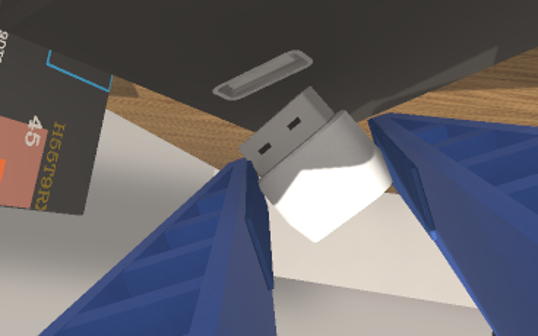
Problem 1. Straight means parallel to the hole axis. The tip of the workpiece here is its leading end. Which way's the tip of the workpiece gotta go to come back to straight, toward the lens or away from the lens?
Away
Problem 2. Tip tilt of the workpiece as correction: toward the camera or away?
As correction, the tip should be tilted 20° away from the camera.
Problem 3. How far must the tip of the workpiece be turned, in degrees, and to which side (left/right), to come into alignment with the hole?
26 degrees, right
